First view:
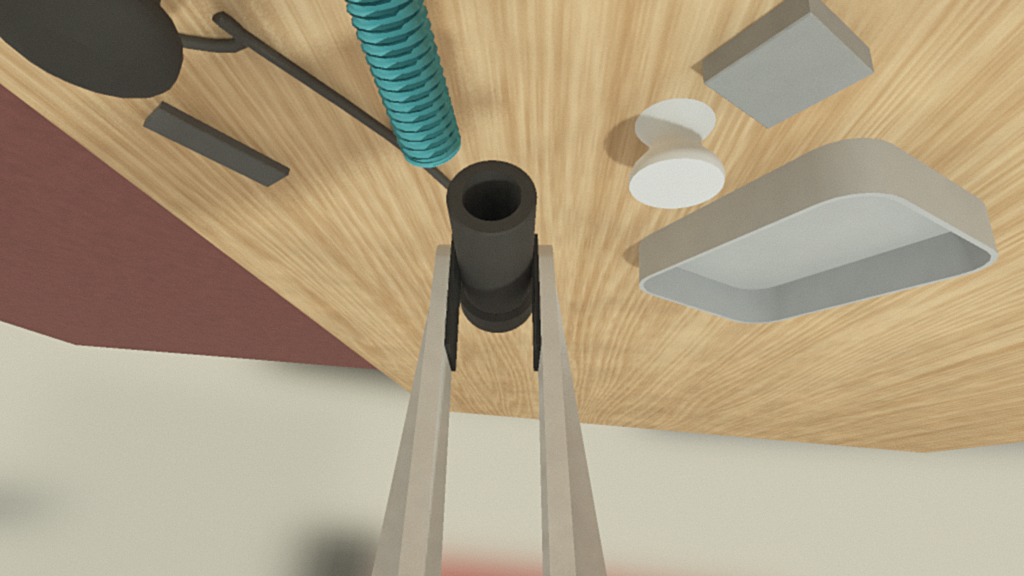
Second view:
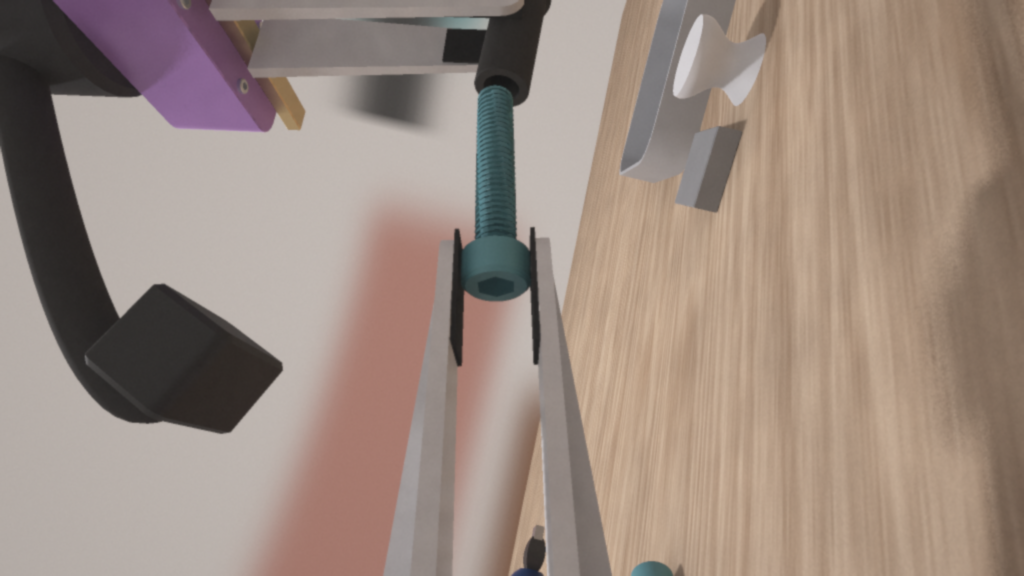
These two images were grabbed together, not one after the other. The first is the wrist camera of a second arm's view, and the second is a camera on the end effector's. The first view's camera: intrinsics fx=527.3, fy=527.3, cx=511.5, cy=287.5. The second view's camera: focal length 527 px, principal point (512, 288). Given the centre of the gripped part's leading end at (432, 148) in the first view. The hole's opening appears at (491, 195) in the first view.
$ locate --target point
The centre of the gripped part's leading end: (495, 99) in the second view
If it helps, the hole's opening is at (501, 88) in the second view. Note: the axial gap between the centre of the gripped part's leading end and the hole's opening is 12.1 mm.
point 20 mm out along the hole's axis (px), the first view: (486, 117)
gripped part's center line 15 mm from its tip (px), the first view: (405, 63)
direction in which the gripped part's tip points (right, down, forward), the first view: [0.14, 0.58, 0.81]
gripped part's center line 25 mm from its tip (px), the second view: (495, 168)
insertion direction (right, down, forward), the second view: [0.16, -0.92, 0.36]
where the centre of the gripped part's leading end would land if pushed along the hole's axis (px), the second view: (502, 65)
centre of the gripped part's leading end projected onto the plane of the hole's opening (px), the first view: (441, 192)
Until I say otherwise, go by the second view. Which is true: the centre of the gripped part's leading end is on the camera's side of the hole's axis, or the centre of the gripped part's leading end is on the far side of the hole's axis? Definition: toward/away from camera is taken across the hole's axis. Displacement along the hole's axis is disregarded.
camera's side
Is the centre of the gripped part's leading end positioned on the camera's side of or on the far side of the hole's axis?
camera's side
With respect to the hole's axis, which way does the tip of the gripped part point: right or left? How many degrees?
9° left
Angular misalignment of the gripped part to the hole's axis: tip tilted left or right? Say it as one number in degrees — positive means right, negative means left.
-9
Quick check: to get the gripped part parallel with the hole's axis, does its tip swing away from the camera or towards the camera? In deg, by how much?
10° towards
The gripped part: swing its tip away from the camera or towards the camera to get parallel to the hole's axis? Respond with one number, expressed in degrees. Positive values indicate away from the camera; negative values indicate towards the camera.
-10
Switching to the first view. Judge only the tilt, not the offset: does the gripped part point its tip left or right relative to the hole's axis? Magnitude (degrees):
6° right
